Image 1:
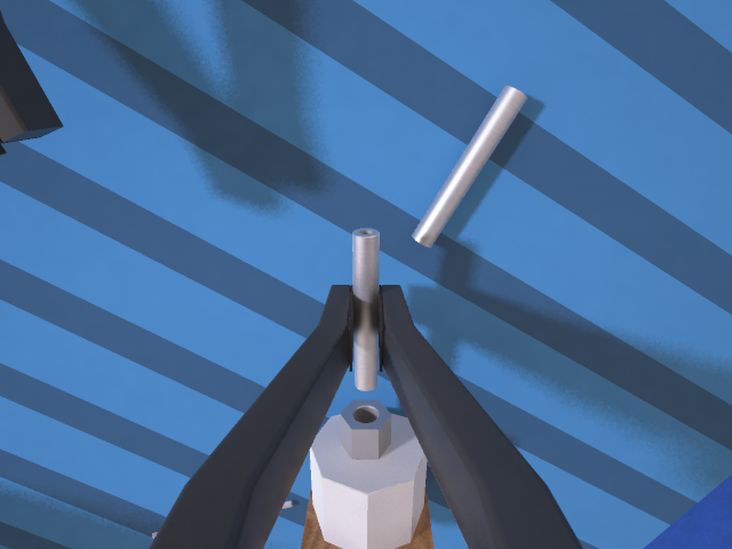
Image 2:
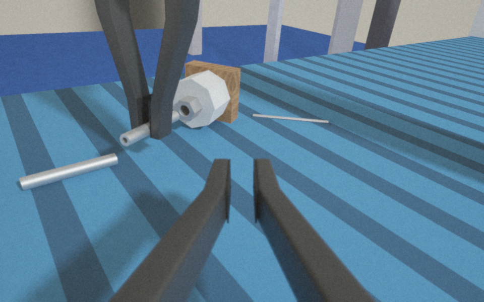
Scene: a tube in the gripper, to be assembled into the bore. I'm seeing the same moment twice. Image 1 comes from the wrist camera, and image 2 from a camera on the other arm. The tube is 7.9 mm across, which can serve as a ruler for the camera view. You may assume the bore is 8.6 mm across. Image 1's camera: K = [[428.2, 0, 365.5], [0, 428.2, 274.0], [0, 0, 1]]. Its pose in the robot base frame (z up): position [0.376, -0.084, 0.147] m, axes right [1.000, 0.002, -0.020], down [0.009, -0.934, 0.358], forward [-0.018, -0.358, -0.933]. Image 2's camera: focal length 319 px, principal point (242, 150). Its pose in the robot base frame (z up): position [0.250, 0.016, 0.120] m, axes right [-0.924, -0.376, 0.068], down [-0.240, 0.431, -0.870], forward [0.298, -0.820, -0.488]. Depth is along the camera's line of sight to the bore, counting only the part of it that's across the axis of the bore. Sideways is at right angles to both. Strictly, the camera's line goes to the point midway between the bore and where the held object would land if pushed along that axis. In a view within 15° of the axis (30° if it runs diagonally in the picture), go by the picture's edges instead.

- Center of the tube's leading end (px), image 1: (366, 383)
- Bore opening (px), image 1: (365, 413)
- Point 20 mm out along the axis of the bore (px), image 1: (365, 365)
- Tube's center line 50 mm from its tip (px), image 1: (366, 247)
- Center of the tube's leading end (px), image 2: (174, 115)
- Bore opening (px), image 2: (184, 110)
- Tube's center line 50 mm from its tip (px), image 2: (129, 137)
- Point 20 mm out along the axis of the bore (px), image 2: (169, 119)
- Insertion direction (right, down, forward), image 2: [0.38, -0.43, 0.82]
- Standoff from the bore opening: 13 mm
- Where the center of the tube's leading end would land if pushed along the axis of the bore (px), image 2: (184, 110)
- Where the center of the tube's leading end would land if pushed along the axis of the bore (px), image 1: (365, 415)
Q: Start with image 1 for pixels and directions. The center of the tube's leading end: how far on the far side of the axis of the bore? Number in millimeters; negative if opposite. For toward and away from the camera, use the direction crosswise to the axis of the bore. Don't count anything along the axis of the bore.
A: -1
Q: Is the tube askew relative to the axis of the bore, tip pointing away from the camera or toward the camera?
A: Away
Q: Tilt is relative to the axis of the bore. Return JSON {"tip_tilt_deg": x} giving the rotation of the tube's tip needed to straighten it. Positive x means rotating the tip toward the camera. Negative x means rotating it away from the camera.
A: {"tip_tilt_deg": 4.3}
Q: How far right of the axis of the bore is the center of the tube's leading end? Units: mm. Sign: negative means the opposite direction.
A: 0
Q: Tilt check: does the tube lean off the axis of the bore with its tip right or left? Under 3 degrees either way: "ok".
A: ok
